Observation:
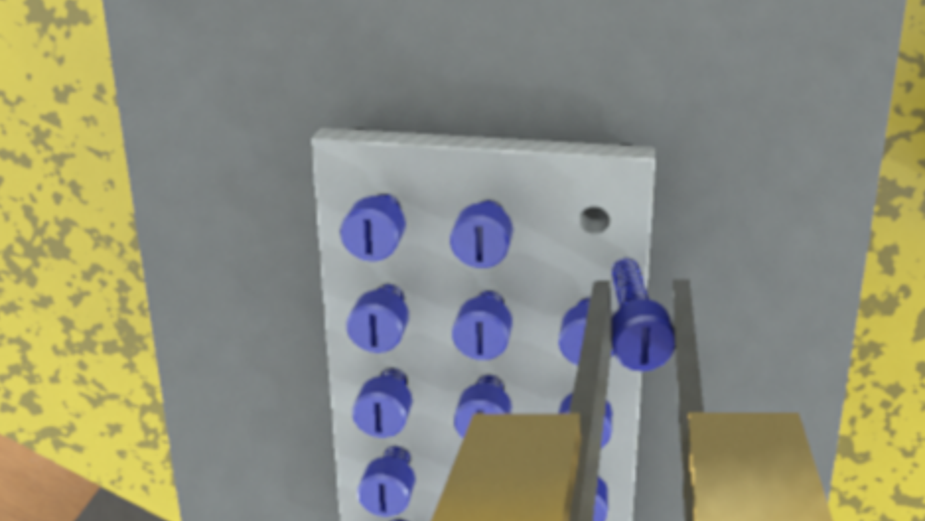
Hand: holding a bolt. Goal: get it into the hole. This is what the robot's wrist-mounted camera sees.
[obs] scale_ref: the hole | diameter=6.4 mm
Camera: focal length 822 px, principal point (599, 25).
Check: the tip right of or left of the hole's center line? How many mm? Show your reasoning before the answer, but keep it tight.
Tip at (625, 269), hole at (594, 220)
Gap along the axis ≈ 1.8 mm
Pushed straight in, it lands at (625, 264)
Its miss has a component of 34.5 px right
Scale that way ≈ 4.97 px/mm
Offset = 34.5 / 4.97 = 6.9 mm
=> 6.9 mm right
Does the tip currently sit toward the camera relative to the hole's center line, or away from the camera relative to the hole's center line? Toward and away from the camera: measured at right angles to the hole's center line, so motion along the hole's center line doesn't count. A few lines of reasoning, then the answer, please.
Tip at (625, 269), hole at (594, 220)
Gap along the axis ≈ 1.8 mm
Pushed straight in, it lands at (625, 264)
Its miss has a component of 41.6 px away from the camera
Scale that way ≈ 4.34 px/mm
Offset = 41.6 / 4.34 = 9.6 mm
=> Away
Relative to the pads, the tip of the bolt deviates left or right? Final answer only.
Left
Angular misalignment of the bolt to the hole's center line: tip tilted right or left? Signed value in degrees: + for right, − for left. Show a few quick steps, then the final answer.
Tip at (625, 269)
20 mm back along its center line: (641, 332)
If it were straight, that would be at (622, 335)
The difference has a component of 19.1 px right
At about 5.64 px/mm, that's 19.1 / 5.64 = 3.4 mm
Its tail end leans asin(3.4 / 20) = 10° that way, so its tip points left
=> -10
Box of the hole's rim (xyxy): [578, 206, 610, 234]
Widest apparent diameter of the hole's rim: 32 px
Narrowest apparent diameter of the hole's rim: 28 px
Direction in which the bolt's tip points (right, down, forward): [-0.12, -0.28, 0.95]
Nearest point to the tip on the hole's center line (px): (593, 225)
